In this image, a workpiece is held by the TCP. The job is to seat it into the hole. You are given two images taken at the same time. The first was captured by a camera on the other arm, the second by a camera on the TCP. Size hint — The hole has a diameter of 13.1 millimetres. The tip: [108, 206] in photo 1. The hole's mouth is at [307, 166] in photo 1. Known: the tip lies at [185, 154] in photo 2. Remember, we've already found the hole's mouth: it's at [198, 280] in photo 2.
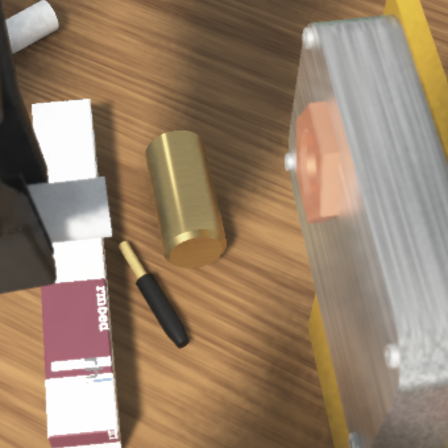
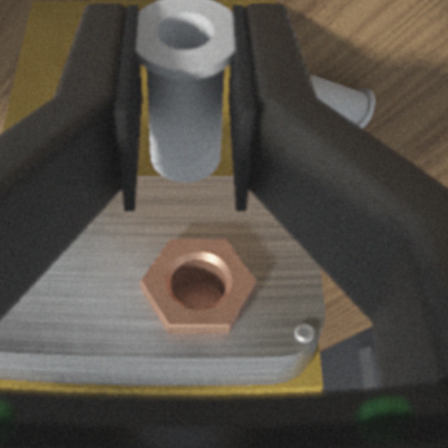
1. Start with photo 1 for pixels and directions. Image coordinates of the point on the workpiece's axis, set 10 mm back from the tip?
[62, 212]

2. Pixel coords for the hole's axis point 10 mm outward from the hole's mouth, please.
[262, 171]

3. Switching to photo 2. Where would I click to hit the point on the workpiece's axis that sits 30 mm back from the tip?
[185, 34]

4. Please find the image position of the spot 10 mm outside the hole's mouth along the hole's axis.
[199, 258]

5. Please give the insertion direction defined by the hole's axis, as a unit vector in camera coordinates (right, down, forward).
[0.00, 0.71, 0.71]

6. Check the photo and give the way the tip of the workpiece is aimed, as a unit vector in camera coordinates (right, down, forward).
[0.00, 0.71, 0.71]

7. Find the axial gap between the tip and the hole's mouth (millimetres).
44 mm

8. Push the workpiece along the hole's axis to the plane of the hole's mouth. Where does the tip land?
[185, 272]

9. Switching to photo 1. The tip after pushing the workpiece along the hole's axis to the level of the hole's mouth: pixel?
[309, 183]

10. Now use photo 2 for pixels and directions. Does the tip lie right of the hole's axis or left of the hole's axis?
Left

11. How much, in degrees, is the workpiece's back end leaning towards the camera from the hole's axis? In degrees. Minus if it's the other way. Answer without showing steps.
0

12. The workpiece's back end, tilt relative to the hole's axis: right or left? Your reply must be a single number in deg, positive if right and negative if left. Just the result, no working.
0

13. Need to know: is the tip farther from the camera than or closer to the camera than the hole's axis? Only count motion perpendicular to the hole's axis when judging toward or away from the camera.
Farther

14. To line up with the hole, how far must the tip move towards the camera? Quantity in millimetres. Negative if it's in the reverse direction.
2
